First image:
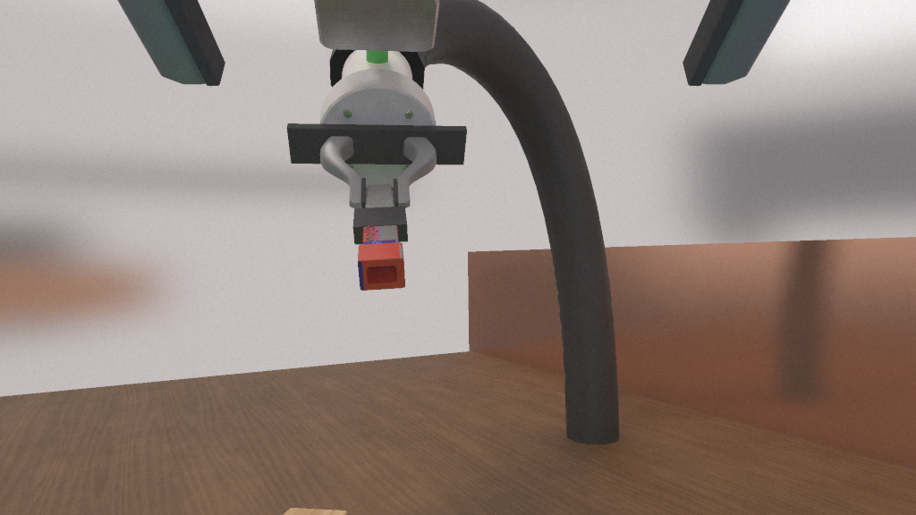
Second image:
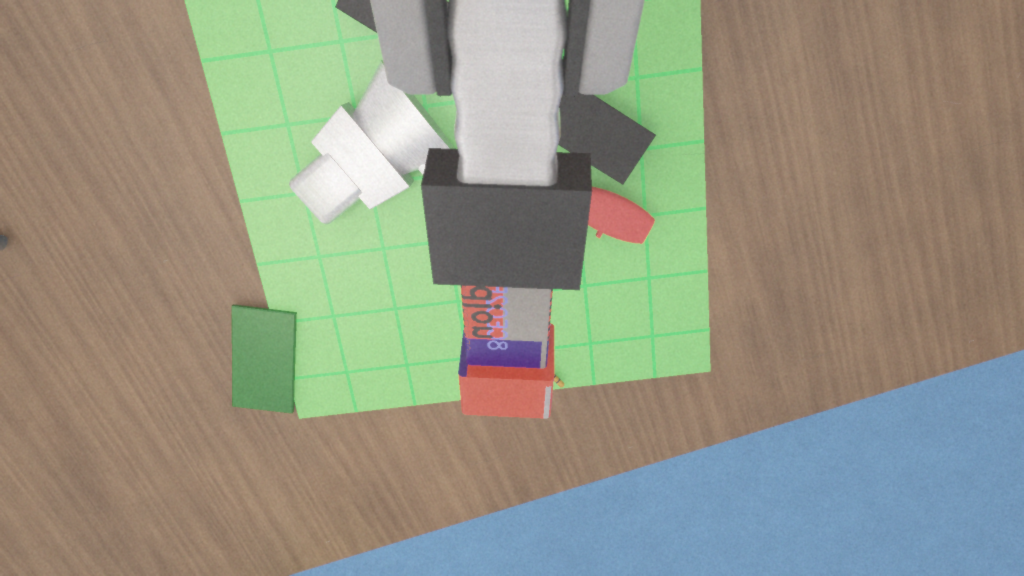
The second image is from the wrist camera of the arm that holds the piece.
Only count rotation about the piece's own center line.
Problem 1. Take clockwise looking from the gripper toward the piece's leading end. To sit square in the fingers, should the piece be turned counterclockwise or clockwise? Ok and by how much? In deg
3° counterclockwise
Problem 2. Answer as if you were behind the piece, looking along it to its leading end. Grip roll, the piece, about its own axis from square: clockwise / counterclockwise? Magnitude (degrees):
3° clockwise
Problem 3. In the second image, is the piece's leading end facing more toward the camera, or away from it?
Away
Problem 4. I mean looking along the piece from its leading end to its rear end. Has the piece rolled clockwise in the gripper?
No
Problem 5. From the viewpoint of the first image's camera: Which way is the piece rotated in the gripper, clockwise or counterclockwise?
Counterclockwise
